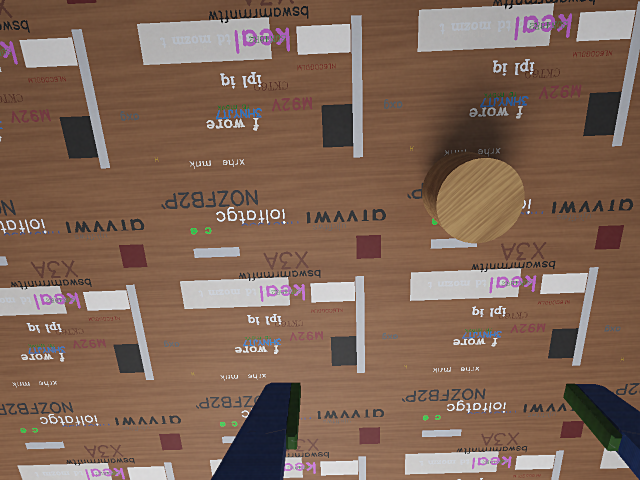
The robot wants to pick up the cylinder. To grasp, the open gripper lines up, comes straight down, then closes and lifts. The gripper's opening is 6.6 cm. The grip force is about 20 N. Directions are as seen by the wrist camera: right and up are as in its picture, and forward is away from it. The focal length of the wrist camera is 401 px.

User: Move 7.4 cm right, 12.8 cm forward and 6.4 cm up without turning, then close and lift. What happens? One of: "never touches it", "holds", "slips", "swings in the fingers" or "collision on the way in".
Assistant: collision on the way in

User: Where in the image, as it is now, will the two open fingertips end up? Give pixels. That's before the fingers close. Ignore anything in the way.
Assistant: (440, 193) and (556, 193)

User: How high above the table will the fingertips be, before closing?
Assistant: 1.4 cm

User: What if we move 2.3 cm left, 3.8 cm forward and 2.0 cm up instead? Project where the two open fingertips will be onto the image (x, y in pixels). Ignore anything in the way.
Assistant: (240, 288) and (431, 289)

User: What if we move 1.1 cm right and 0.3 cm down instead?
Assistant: (346, 400) and (608, 401)

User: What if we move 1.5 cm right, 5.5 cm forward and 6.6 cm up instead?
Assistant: (345, 166) and (515, 167)

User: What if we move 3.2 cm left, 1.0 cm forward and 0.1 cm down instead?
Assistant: (187, 379) and (426, 380)

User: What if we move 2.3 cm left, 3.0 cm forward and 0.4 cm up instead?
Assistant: (233, 343) and (436, 344)

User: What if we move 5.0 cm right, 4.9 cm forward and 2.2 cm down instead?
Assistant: (441, 398) and (618, 399)

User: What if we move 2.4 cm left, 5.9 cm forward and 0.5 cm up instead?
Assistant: (246, 321) and (412, 322)

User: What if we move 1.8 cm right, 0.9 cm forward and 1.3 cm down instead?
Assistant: (368, 421) and (609, 422)
